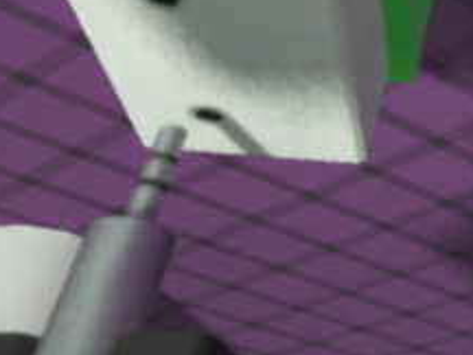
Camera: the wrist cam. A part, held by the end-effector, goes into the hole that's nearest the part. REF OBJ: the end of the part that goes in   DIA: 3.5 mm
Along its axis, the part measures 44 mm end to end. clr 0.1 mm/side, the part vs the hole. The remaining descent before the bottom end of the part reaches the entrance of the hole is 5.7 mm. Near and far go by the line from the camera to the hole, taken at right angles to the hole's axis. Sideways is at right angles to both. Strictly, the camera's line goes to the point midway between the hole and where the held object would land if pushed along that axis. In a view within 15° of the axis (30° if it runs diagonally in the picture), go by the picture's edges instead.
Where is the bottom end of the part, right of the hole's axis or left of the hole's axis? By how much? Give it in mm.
left, 3.4 mm
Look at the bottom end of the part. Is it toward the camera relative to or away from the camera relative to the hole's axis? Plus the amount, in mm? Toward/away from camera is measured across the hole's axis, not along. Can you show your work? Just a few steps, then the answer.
Tip at [175, 127], hole at [209, 114]
Gap along the axis ≈ 5.7 mm
Pushed straight in, it lands at [190, 89]
Its miss has a component of 20.7 px toward the camera
Scale that way ≈ 3.41 px/mm
Offset = 20.7 / 3.41 = 6.1 mm
So: toward, 6.1 mm
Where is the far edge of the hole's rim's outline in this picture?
[206, 120]
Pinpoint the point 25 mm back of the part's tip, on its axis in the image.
[95, 328]
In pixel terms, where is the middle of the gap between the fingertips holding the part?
[97, 346]
